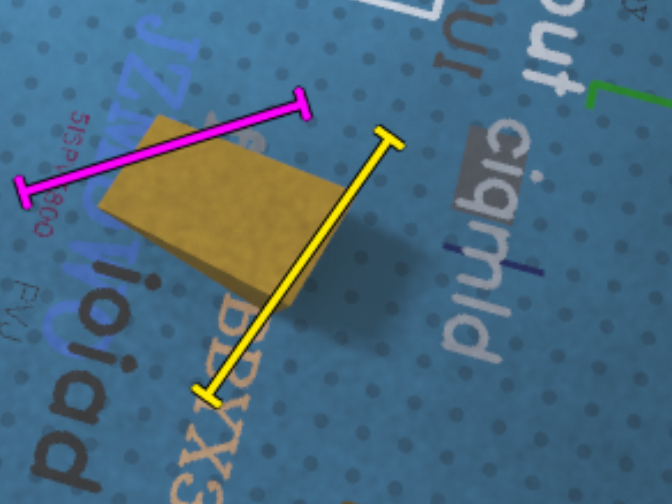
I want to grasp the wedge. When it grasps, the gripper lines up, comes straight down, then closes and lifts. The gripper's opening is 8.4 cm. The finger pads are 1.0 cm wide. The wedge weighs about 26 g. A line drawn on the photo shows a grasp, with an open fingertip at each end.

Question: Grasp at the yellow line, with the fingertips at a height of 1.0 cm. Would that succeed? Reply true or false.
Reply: true
